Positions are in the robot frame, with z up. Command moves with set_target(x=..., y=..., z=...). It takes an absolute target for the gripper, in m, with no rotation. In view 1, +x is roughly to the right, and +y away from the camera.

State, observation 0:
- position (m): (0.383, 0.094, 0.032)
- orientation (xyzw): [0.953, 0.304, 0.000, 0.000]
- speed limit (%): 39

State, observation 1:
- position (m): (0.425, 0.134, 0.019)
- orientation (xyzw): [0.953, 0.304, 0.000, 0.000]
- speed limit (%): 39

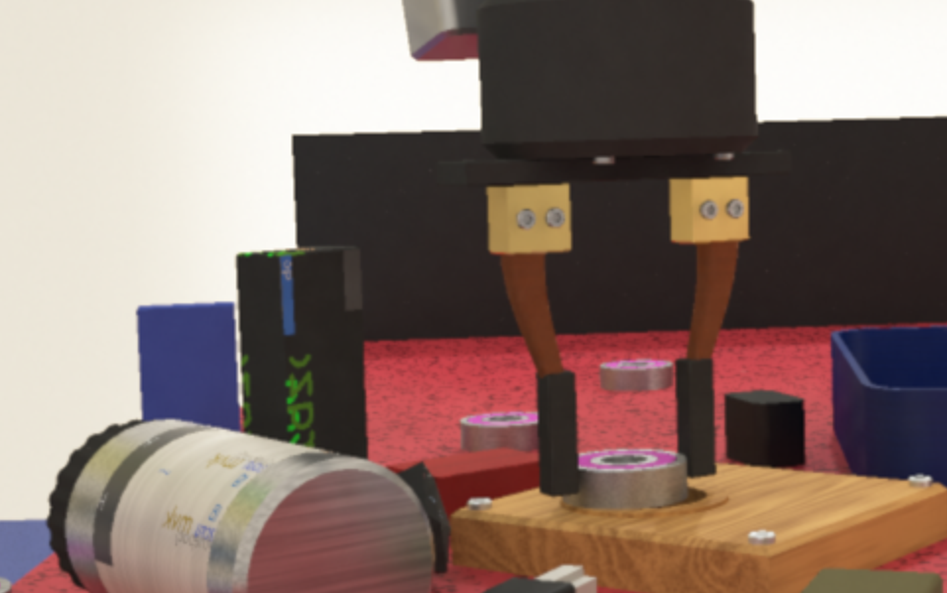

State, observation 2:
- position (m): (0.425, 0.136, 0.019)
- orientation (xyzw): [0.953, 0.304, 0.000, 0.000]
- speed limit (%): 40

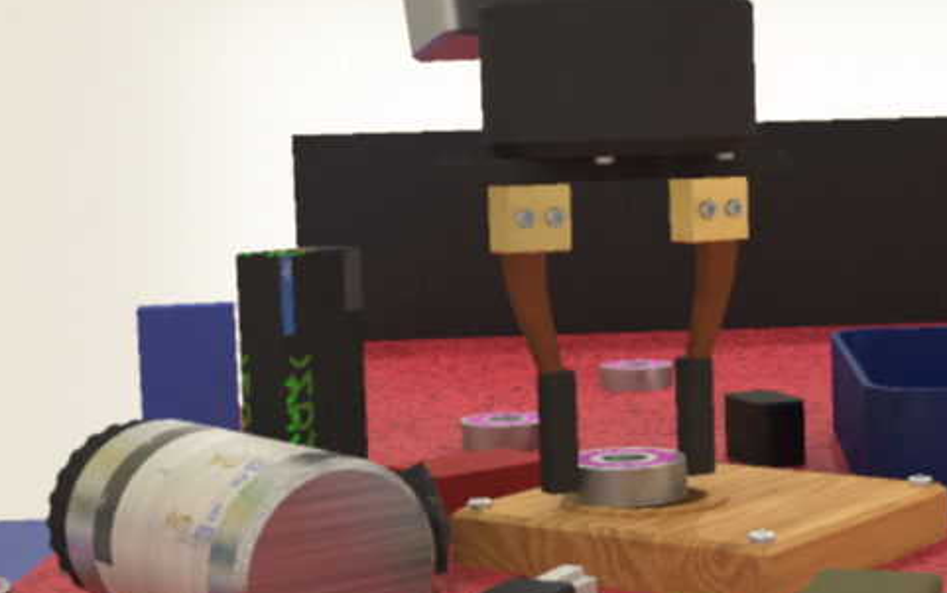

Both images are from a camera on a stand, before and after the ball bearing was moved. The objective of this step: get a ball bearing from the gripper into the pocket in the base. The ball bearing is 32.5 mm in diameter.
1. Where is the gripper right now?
(0.425, 0.136, 0.019)
